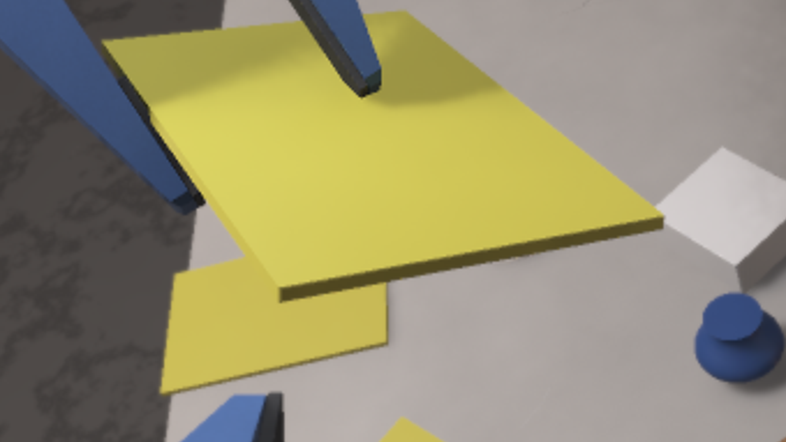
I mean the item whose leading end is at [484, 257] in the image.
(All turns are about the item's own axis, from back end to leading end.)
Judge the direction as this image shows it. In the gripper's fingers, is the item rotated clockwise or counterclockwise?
clockwise
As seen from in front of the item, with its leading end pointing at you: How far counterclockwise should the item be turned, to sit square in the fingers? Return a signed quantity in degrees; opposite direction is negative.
27
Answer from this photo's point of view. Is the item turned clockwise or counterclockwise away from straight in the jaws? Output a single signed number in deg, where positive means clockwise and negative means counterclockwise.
27
